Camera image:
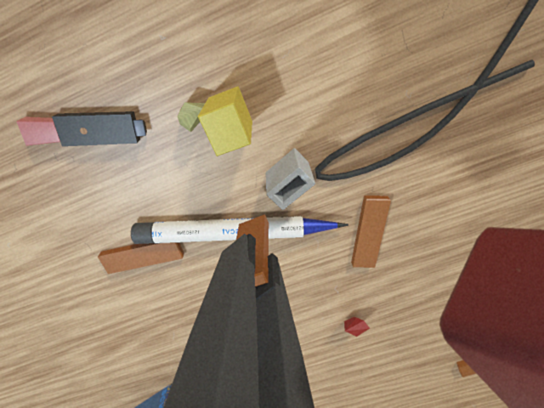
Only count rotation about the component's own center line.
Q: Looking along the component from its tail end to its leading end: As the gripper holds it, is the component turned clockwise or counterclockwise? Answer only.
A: clockwise

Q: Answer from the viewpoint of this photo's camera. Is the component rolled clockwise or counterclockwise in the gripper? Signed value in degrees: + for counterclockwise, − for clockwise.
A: -21
